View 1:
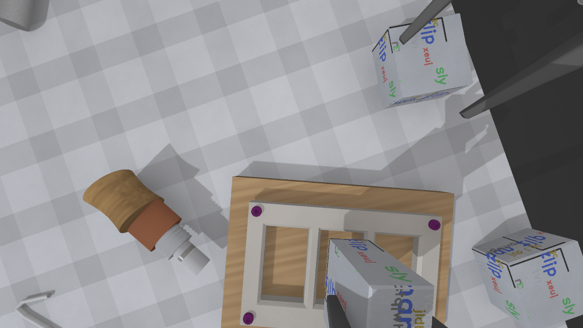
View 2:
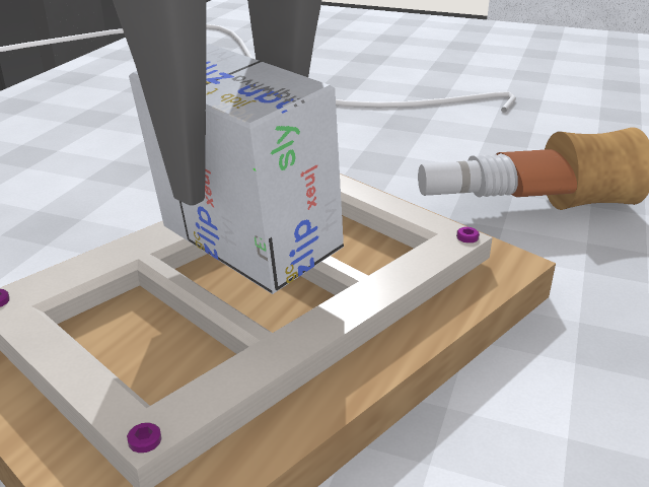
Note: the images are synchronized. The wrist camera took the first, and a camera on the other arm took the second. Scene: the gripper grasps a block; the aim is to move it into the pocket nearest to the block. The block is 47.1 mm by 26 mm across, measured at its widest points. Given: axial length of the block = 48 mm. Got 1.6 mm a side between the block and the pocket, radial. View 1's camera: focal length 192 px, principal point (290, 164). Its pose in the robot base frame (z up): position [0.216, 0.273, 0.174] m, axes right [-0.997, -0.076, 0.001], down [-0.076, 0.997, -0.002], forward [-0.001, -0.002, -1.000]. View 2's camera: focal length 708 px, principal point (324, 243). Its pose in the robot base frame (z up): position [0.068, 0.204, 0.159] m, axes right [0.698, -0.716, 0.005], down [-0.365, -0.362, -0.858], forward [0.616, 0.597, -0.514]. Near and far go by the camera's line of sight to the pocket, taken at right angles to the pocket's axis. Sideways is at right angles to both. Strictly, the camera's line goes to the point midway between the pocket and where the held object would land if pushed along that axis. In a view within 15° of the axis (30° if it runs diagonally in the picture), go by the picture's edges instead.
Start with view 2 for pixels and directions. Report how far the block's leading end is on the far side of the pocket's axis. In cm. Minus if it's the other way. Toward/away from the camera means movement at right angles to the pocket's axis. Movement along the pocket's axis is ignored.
-0.16
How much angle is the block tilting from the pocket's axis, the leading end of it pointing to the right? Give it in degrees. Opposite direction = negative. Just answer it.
+4
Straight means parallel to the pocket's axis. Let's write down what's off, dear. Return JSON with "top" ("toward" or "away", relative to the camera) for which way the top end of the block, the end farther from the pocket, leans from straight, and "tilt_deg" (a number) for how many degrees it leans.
{"top": "toward", "tilt_deg": 5}
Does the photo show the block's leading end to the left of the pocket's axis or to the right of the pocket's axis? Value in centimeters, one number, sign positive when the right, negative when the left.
+0.04
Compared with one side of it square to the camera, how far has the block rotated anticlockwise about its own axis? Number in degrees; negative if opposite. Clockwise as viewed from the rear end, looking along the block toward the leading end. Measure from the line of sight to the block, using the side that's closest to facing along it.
+36
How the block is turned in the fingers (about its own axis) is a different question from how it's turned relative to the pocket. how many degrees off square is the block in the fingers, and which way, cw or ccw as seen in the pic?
6° cw
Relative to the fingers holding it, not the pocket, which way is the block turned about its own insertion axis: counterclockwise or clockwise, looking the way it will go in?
Clockwise
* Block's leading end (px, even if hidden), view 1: (346, 277)
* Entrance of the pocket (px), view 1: (340, 270)
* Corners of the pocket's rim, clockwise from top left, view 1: (321, 230), (365, 234), (359, 309), (315, 306)
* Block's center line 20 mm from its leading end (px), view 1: (362, 299)
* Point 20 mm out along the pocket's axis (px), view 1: (349, 289)
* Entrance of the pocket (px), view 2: (251, 267)
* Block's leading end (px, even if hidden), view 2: (251, 238)
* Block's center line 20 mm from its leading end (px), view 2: (241, 177)
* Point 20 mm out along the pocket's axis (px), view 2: (248, 206)
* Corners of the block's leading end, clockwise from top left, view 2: (168, 228), (233, 193), (339, 249), (273, 293)
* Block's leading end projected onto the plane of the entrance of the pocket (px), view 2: (252, 270)
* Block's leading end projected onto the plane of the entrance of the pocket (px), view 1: (341, 268)
